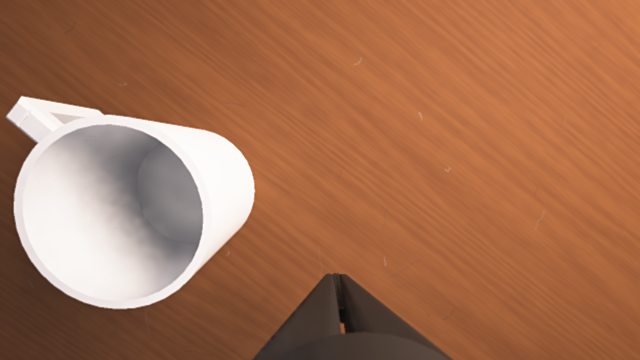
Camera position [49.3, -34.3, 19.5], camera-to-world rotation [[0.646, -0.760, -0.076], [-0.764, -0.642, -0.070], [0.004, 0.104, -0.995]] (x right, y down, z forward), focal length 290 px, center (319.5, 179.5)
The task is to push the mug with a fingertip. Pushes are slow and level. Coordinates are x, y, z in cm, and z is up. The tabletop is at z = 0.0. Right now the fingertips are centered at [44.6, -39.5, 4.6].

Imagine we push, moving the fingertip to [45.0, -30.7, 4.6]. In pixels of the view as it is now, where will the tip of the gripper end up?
[210, 168]

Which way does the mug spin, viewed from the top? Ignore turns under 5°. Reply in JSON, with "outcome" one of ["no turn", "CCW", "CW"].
{"outcome": "CCW"}
